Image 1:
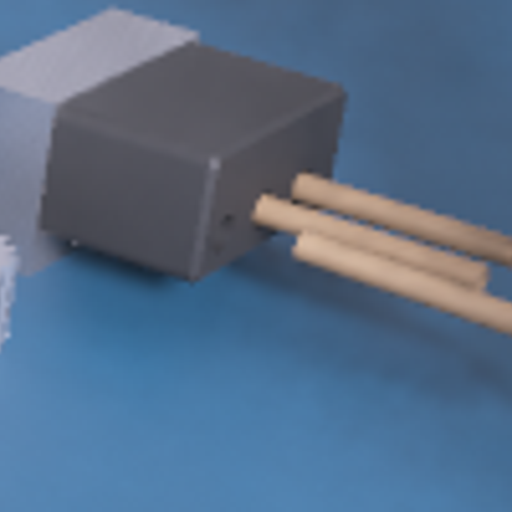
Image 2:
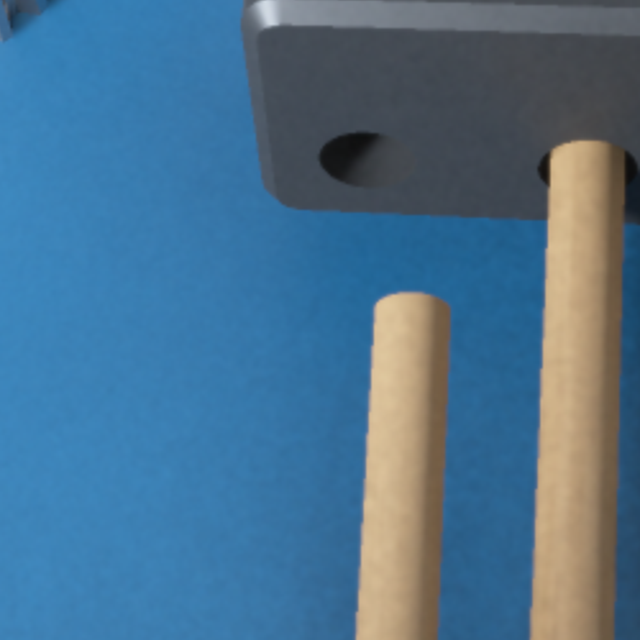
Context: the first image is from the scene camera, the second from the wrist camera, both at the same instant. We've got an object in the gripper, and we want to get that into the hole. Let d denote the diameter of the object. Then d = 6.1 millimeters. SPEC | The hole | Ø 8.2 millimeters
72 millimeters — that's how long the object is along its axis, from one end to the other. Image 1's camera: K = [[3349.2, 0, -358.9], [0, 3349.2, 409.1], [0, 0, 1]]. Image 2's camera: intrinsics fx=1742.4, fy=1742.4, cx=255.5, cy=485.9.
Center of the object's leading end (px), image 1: [300, 244]
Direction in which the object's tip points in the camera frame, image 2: [0.08, -0.93, 0.36]
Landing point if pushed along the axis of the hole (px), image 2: [424, 157]
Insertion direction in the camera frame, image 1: [-0.81, -0.32, 0.49]
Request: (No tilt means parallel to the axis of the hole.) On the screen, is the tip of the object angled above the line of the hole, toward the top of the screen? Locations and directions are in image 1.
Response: Yes
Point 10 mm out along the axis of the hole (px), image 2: [357, 262]
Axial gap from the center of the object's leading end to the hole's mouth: 14.7 mm
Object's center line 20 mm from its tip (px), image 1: [393, 277]
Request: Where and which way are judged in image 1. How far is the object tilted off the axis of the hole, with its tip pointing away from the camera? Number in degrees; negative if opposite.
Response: -2
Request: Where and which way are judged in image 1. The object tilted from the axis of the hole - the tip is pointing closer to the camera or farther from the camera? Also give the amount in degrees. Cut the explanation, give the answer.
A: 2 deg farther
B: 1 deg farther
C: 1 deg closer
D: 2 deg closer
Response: D
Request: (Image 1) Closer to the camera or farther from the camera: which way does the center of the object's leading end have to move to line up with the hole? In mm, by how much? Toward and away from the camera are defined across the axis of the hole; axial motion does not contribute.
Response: 4.2 mm closer
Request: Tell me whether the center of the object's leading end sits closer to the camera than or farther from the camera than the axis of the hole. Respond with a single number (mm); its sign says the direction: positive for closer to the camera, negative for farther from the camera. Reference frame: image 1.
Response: -4.2
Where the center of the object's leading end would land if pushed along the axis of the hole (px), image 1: [234, 223]
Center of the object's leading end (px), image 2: [413, 310]
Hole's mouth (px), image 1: [222, 233]
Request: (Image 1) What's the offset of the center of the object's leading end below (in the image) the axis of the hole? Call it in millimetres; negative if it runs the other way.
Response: -2.6
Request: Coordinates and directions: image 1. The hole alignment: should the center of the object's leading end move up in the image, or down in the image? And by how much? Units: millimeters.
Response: 2.6 mm down
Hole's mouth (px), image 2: [367, 160]
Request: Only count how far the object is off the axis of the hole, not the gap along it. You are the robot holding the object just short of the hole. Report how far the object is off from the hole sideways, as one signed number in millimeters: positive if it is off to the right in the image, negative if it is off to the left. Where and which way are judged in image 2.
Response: +4.8 mm
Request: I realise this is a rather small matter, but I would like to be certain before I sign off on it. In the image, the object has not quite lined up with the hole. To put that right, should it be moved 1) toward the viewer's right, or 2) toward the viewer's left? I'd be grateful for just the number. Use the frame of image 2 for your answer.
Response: 2
